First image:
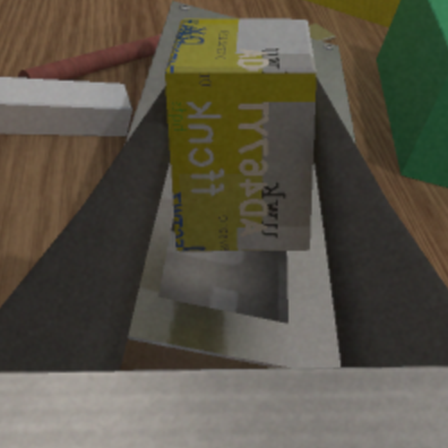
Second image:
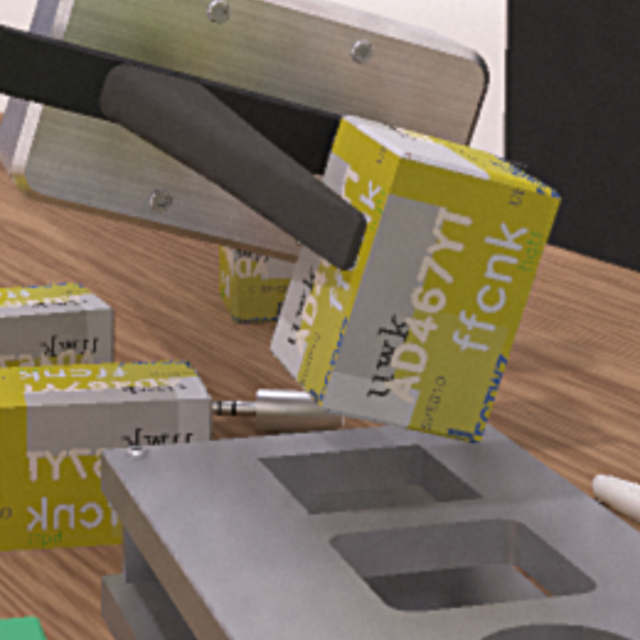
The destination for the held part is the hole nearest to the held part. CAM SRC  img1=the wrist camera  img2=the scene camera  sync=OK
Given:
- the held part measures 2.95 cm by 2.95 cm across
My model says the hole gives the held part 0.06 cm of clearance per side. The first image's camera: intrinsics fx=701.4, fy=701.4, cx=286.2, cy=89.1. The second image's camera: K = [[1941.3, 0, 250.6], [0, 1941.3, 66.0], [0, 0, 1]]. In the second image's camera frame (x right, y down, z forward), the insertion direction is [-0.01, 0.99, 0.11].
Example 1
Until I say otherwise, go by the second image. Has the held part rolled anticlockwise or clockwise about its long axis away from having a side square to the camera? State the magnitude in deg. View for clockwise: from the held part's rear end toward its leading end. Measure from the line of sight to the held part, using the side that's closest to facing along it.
25° anticlockwise
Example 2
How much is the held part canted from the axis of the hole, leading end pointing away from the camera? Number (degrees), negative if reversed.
-1
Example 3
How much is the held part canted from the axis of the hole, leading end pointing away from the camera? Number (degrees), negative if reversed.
-1
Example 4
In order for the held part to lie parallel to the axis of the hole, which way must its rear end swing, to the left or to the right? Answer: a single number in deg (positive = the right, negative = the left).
-17
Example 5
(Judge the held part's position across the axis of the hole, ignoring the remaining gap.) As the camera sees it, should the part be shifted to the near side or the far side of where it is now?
the far side
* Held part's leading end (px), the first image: (244, 214)
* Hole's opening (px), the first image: (228, 263)
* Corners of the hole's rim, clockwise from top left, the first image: (175, 209), (286, 234), (288, 323), (158, 297)
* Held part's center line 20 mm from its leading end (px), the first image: (244, 141)
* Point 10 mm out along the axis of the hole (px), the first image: (238, 233)
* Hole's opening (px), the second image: (367, 477)
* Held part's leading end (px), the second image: (370, 398)
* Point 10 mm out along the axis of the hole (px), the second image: (368, 421)
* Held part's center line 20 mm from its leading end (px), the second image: (406, 288)
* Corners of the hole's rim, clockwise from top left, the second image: (257, 458), (418, 444), (484, 498), (310, 514)
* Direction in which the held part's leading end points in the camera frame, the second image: [-0.29, 0.95, 0.10]
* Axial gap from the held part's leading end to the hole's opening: 15 mm
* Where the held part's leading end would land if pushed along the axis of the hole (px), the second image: (369, 480)
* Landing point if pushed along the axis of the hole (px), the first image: (229, 258)
